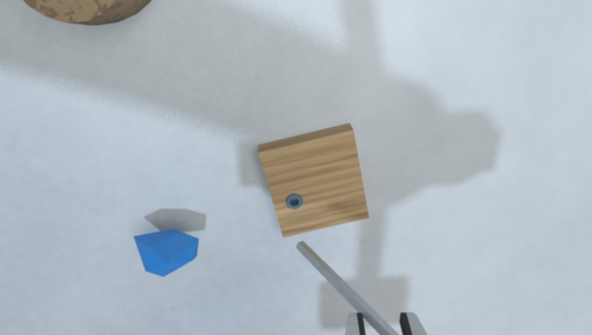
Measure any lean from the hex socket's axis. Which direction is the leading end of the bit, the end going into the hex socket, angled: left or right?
left
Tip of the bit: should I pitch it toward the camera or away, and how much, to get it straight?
Toward, 3°
